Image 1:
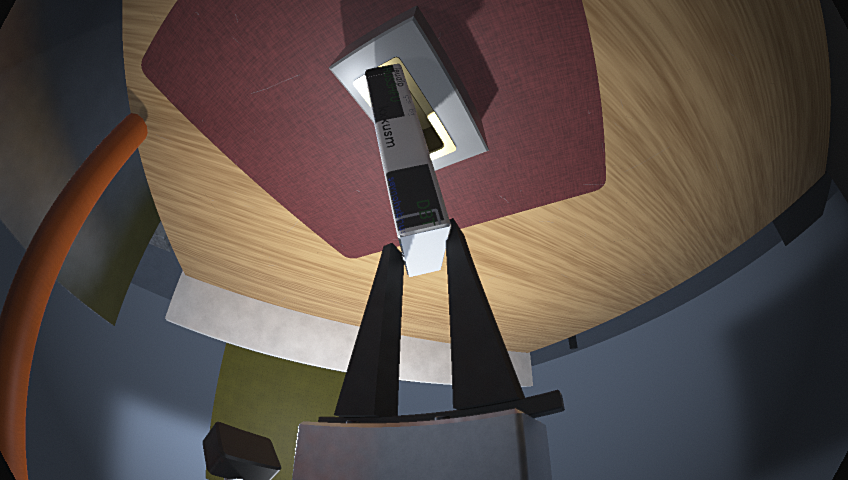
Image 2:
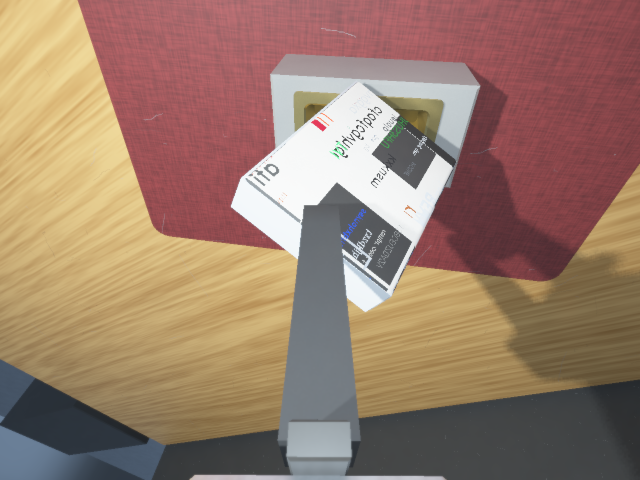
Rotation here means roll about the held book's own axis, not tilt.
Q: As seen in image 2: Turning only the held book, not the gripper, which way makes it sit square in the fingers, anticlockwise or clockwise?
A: anticlockwise

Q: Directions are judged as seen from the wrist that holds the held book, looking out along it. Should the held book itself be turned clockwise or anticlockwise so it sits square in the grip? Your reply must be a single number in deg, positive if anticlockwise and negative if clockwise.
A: +26.4

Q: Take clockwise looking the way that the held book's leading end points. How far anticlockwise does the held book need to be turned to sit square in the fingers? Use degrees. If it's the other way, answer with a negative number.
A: +26.4

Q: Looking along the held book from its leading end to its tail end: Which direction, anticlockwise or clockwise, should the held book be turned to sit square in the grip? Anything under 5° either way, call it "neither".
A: clockwise
